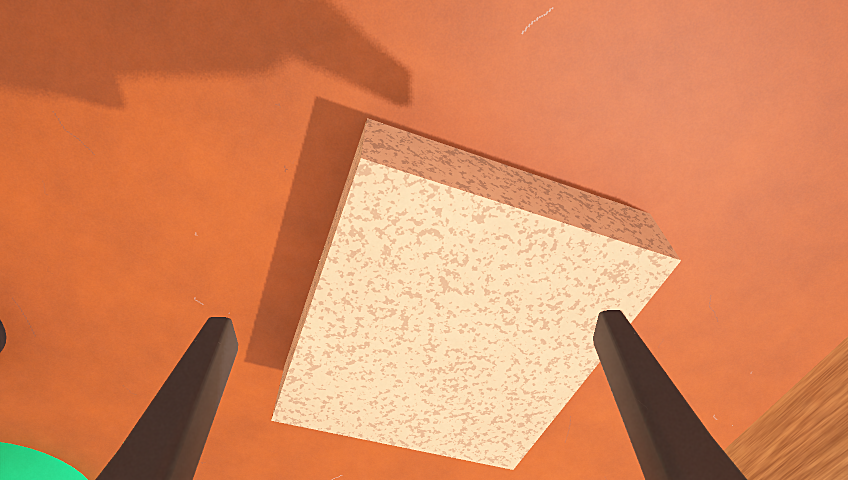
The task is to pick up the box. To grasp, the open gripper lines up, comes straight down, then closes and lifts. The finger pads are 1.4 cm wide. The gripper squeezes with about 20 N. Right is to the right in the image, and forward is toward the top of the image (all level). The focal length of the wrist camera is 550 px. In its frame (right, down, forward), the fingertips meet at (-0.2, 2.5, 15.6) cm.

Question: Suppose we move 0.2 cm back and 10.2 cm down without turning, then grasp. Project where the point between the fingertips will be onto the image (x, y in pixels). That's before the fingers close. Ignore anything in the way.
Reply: (413, 166)

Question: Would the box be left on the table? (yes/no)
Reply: yes
